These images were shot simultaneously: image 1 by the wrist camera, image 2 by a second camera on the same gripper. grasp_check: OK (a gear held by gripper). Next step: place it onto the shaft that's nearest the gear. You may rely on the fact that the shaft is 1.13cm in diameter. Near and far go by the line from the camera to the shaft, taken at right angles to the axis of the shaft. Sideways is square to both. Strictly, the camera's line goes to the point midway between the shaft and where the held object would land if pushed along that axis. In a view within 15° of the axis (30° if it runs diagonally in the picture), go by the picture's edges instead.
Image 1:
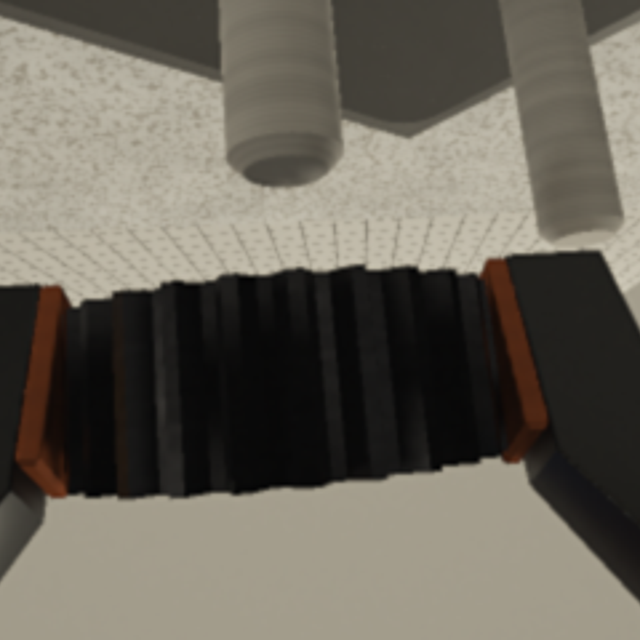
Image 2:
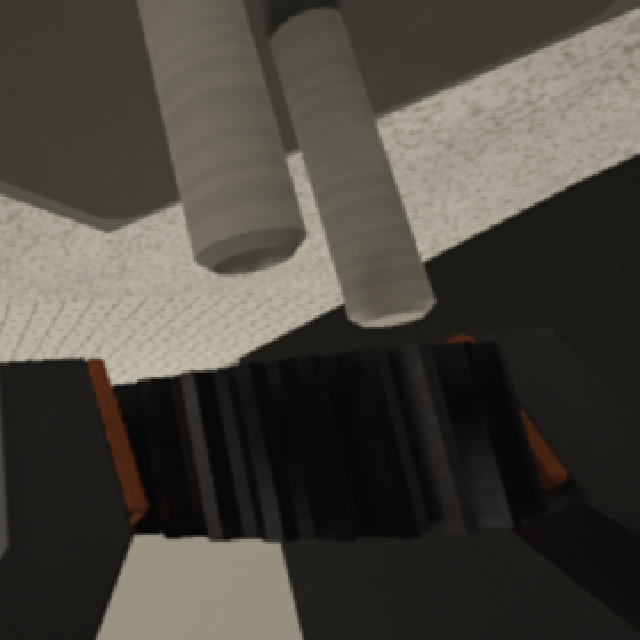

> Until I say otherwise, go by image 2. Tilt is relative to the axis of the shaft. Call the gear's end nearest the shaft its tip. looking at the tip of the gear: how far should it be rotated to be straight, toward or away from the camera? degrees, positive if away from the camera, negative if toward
+4.6°
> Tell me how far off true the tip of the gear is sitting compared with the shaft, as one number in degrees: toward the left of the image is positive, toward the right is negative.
-1.7°
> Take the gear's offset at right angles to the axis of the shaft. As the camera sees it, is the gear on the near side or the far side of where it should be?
the near side
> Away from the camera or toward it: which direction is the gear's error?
Toward the camera.
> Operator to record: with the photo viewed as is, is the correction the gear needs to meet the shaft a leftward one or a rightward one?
Rightward
